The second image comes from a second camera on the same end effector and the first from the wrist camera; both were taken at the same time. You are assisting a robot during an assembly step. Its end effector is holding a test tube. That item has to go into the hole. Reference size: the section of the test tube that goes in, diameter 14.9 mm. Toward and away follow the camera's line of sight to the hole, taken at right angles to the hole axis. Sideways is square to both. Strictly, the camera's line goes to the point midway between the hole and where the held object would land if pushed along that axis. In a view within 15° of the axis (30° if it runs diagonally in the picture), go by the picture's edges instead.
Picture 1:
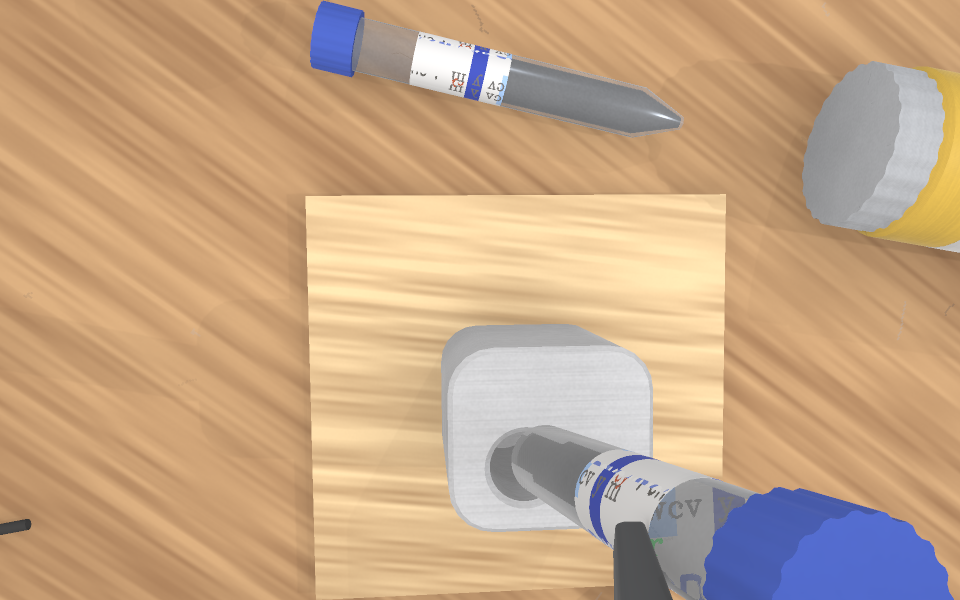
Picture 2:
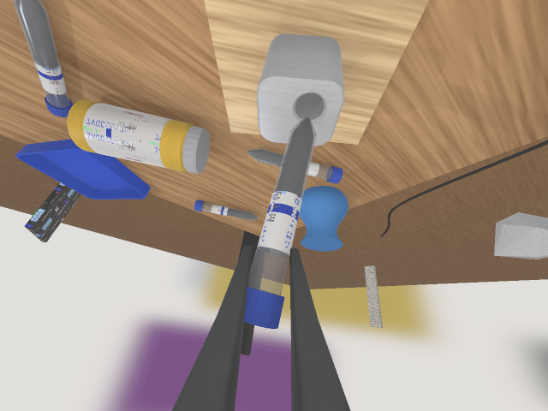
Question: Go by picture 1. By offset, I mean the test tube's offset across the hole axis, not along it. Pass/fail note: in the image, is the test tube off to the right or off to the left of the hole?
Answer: Off to the right

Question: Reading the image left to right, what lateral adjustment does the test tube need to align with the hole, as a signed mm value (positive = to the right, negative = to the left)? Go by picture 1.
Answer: -2.2 mm

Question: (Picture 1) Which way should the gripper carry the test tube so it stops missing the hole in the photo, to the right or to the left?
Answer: It should carry it to the left.

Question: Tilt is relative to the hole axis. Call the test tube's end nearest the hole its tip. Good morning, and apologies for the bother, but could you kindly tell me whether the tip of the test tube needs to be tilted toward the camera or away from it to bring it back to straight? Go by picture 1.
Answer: Toward

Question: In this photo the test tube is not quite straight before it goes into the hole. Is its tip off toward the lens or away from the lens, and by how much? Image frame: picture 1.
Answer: Away from the lens, 4°

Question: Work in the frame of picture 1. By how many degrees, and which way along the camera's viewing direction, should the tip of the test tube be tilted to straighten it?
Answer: 4° toward the camera

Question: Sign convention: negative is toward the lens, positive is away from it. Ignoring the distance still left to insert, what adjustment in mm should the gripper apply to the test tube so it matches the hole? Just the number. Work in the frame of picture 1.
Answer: 4.0

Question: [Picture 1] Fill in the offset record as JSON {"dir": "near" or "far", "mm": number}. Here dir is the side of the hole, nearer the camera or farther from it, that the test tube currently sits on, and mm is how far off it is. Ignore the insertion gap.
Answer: {"dir": "near", "mm": 4.0}

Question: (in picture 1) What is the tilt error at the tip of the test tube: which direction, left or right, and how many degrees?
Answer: Left, 10°
